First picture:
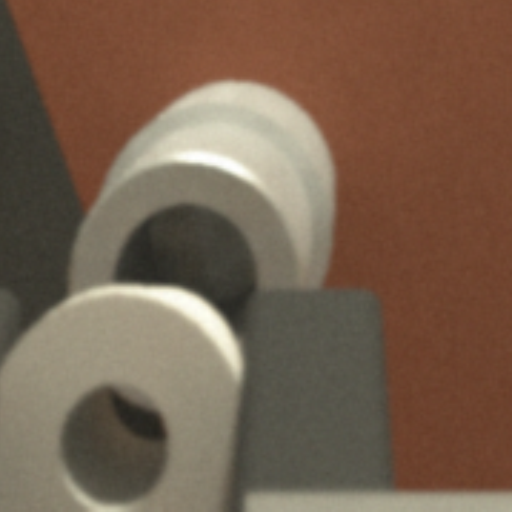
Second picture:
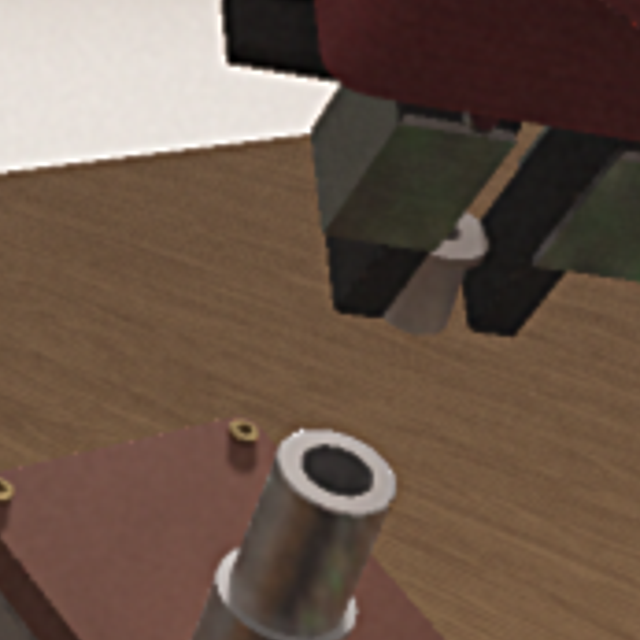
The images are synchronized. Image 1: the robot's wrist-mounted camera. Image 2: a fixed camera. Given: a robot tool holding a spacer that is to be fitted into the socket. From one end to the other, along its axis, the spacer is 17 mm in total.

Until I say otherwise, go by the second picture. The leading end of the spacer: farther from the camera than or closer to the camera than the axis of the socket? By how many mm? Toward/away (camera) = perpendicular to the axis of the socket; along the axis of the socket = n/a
0 mm

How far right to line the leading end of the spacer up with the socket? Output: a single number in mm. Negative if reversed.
-1

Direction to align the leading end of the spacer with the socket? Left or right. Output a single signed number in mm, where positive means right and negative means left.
-1

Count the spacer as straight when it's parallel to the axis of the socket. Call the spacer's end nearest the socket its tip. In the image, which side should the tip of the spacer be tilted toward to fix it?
Left

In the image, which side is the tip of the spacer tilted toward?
Right

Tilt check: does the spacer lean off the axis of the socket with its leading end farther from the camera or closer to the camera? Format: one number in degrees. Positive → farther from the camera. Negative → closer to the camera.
-1

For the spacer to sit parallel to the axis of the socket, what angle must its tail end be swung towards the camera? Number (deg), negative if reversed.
1
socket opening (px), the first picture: (185, 283)
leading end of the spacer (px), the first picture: (156, 386)
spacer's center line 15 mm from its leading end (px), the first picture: (118, 439)
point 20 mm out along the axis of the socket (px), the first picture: (158, 334)
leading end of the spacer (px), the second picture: (412, 313)
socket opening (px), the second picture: (337, 470)
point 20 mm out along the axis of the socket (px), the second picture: (375, 378)
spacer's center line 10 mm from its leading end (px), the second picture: (429, 262)
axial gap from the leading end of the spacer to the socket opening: 34 mm
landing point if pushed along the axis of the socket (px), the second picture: (346, 472)
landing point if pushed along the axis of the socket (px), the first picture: (202, 286)
